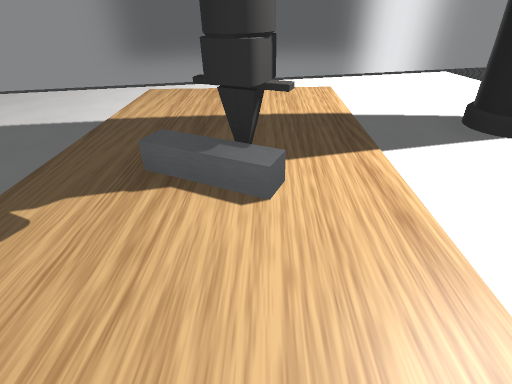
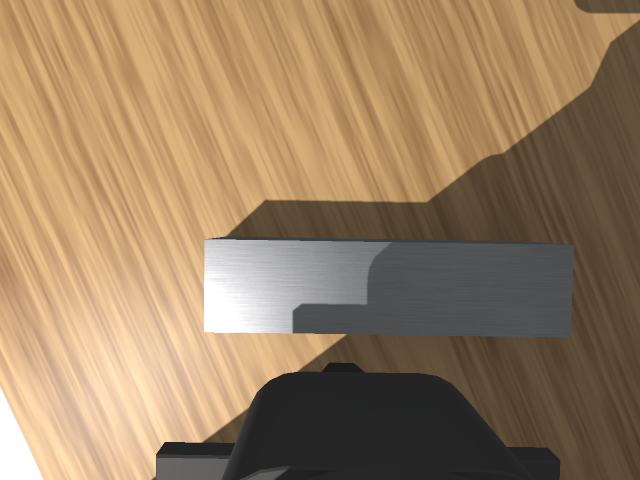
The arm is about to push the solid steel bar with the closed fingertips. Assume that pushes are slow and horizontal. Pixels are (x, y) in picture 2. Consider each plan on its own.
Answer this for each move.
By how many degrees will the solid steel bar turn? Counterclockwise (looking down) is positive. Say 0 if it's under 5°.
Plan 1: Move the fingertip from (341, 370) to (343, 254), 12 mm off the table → -24
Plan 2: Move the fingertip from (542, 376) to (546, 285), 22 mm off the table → 14
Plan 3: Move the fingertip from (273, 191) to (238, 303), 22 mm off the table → 21
